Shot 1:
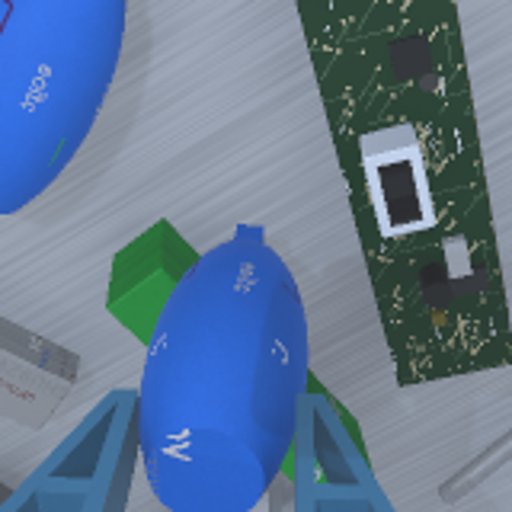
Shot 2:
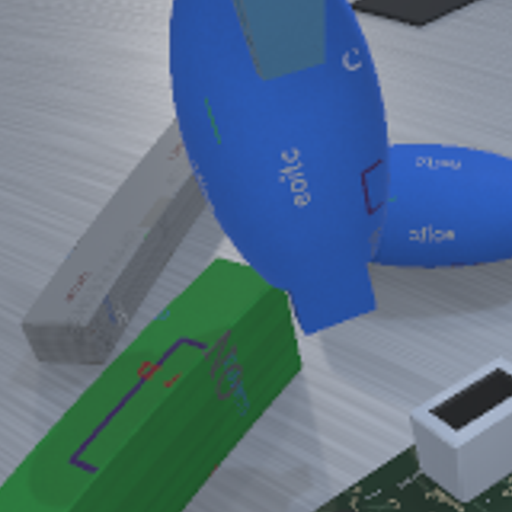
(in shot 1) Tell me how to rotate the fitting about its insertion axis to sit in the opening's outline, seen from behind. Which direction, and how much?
Counterclockwise, 17 degrees
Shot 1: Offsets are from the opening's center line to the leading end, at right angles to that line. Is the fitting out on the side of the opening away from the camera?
Yes
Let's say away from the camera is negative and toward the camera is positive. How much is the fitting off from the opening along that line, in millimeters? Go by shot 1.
-10.1 mm
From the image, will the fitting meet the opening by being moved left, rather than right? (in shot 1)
No
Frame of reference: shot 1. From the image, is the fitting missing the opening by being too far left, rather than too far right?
Yes
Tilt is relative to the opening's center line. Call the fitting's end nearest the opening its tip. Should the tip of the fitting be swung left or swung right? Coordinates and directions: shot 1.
It should be swung left.
